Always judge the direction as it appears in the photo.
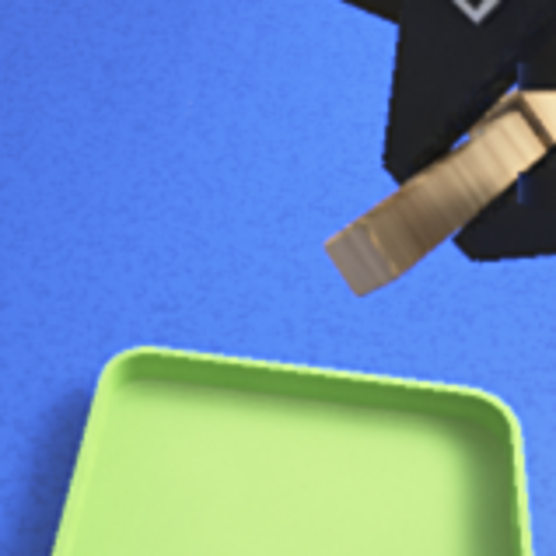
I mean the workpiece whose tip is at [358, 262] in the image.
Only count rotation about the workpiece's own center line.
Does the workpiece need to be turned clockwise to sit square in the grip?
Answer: No

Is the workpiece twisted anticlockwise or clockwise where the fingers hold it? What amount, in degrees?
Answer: 12° clockwise
